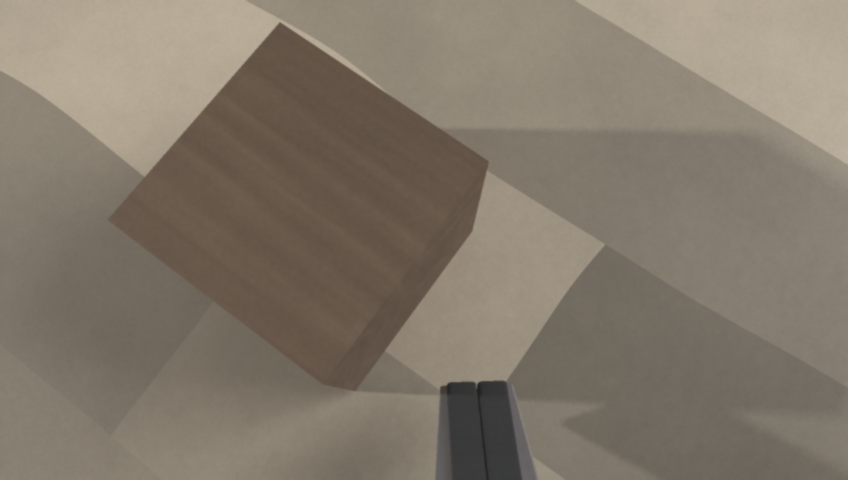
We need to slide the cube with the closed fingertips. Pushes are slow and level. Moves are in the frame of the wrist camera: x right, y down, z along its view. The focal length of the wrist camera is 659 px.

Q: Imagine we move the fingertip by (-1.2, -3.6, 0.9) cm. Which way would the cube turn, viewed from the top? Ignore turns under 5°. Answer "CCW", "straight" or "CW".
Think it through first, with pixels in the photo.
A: The push goes from (476, 399) to (421, 235).
In the photo, it goes mostly up.
The center of mass is at (321, 226). Projected to the push's height, it's at (327, 236).
The push's line passes right of the center of mass.
Pushing up, right of the center of mass, turns it counterclockwise.
Answer: CCW
